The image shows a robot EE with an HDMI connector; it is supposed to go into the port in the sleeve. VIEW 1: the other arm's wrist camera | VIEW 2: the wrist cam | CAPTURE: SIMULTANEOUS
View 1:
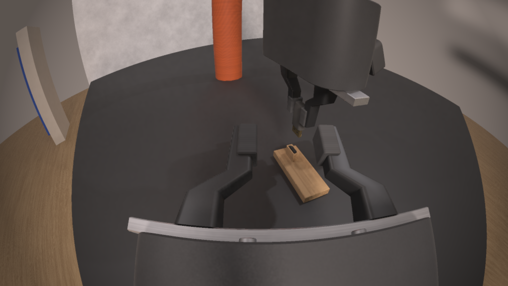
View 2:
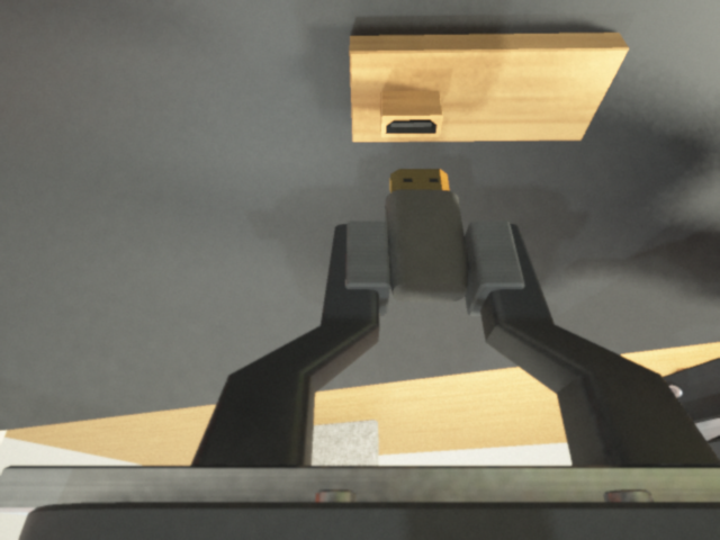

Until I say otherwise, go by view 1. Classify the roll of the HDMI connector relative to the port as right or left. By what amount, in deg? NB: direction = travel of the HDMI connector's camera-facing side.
left, 1°
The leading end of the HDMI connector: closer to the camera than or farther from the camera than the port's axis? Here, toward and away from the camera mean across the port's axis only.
farther
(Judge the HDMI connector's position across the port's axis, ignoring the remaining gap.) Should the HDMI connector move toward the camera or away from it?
toward
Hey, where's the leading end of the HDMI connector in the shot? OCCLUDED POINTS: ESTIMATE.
[297, 133]
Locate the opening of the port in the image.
[292, 149]
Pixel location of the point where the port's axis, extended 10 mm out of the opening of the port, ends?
[293, 142]
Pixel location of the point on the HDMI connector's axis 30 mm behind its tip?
[301, 108]
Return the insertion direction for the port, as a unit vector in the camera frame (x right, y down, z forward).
[-0.01, 0.77, 0.63]
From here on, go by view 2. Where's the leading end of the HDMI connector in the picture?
[418, 174]
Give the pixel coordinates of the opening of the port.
[411, 126]
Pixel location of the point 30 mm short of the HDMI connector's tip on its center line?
[427, 276]
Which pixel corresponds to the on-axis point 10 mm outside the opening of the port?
[413, 151]
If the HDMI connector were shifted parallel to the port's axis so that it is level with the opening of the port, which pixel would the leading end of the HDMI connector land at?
[413, 120]
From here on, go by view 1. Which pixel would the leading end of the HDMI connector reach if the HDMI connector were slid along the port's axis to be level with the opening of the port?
[294, 149]
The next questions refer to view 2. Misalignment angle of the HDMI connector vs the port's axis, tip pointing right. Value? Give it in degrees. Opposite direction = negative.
0
